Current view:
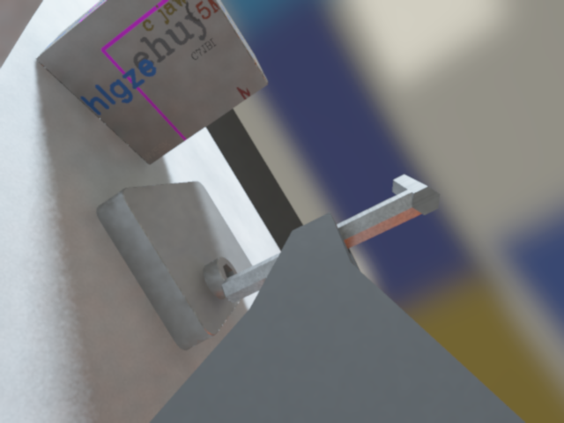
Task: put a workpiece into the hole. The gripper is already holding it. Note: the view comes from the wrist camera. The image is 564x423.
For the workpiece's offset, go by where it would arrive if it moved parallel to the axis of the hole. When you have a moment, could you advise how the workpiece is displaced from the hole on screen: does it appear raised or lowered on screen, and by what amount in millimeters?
Lowered, 5.5 mm
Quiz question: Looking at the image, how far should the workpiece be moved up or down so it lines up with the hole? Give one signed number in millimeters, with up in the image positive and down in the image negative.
+5.5 mm
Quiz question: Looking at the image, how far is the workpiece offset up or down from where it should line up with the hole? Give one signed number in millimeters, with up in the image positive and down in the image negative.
-5.5 mm
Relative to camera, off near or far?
Near
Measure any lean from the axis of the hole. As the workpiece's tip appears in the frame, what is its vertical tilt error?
Tip tilted up
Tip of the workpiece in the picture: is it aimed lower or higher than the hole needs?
higher
